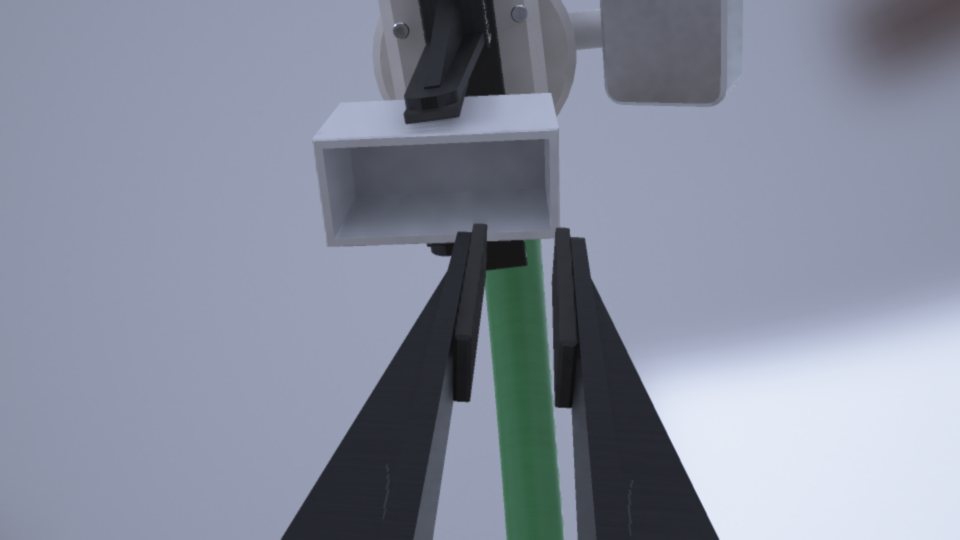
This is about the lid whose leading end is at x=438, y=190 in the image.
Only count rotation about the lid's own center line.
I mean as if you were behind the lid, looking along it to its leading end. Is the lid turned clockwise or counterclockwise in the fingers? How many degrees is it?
counterclockwise, 5°

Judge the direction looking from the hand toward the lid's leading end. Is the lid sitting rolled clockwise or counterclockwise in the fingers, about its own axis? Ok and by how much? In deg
counterclockwise, 5°
